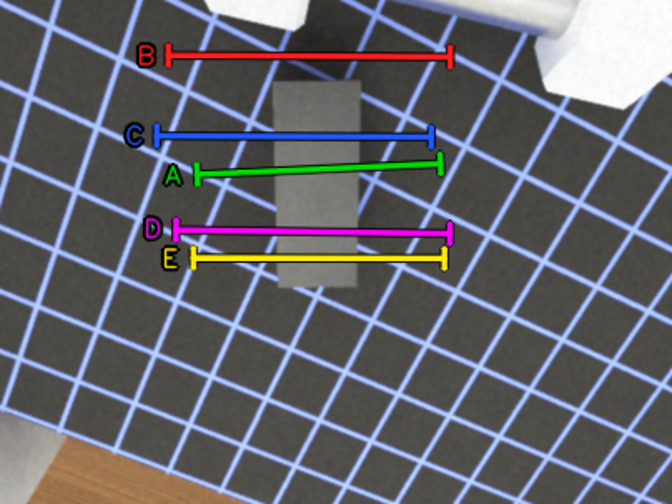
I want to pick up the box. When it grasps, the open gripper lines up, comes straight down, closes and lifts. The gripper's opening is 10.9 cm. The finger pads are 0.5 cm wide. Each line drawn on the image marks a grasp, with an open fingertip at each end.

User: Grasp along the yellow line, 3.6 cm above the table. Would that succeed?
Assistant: Yes
